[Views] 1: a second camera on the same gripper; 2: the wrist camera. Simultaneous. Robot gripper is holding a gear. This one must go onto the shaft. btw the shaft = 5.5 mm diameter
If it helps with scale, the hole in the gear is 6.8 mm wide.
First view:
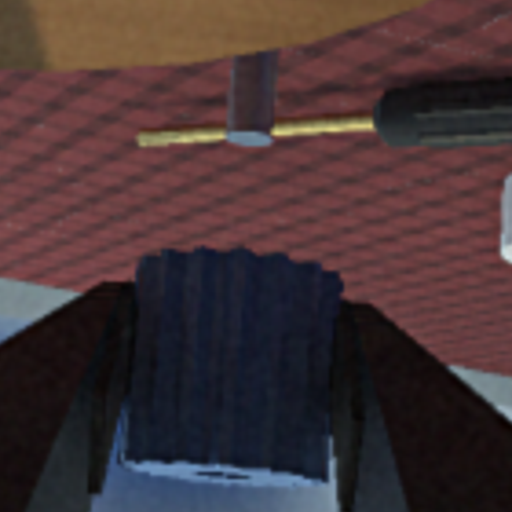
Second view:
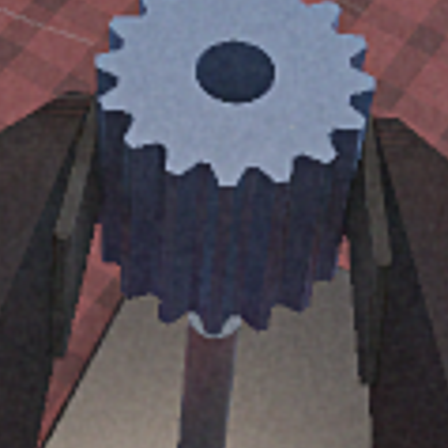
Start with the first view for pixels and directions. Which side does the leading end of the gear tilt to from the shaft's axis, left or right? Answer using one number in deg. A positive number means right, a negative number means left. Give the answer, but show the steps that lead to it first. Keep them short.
Leading end at [240, 272]
20 mm back along its center line: [224, 446]
If it were straight, that would be at [224, 446]
The difference has a component of 0.3 px right
At about 8.94 px/mm, that's 0.3 / 8.94 = 0.0 mm
Its back end leans asin(0.0 / 20) = 0° that way
=> 0
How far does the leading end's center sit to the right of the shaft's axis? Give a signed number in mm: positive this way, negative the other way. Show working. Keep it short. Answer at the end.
Leading end at [240, 272], shaft at [248, 138]
Gap along the axis ≈ 16.2 mm
Pushed straight on, it lands at [252, 138]
Its miss has a component of 3.2 px right
Scale that way ≈ 8.56 px/mm
Offset = 3.2 / 8.56 = 0.4 mm
=> 0.4
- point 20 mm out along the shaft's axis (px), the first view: [233, 305]
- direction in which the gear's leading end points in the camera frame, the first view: [0.09, -0.98, 0.16]
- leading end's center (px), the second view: [220, 227]
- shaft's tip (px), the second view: [215, 314]
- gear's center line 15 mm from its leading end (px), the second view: [229, 131]
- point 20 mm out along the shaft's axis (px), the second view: [226, 201]
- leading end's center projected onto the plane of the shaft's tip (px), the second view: [211, 317]
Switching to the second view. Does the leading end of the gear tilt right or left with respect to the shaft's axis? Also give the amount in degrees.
0 degrees
